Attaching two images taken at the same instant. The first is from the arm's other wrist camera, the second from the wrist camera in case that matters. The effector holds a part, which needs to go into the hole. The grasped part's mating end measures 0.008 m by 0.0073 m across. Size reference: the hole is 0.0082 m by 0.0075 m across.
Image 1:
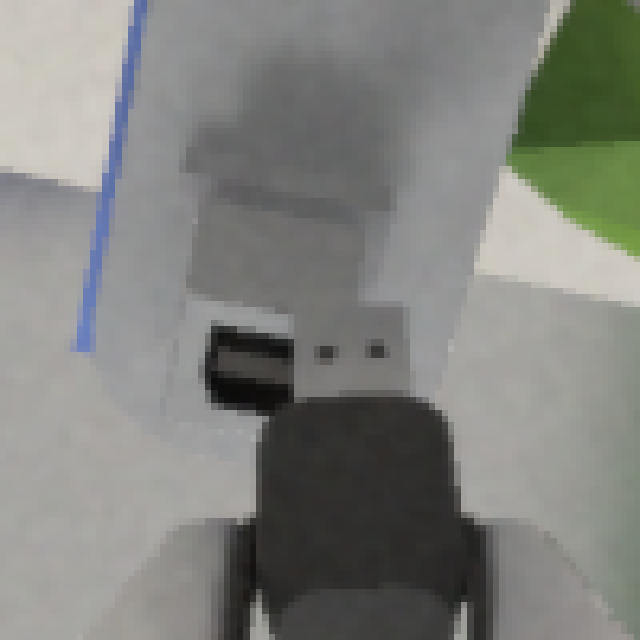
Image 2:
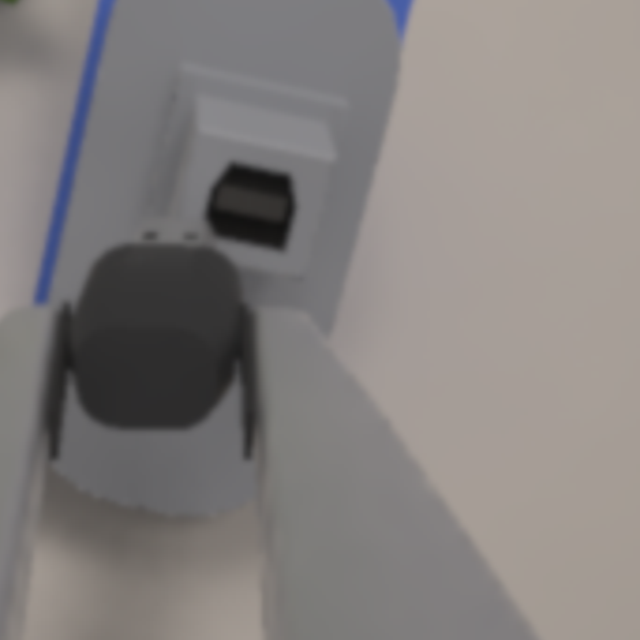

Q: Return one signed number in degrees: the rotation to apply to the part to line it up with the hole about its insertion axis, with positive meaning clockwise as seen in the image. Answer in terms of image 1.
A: 12.9

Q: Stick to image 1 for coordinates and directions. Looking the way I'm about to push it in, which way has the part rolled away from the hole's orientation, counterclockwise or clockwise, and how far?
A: Counterclockwise, 12.9°.

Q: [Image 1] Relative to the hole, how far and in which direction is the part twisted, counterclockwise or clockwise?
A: It's twisted 12.9° counterclockwise.

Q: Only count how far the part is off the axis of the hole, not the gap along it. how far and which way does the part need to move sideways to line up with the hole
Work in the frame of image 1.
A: 6.5 mm left

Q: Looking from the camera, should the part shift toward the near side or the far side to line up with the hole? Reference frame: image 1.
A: Far side

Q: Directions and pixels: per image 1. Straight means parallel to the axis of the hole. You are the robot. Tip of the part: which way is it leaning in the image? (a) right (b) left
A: b

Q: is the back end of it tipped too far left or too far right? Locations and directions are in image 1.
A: right
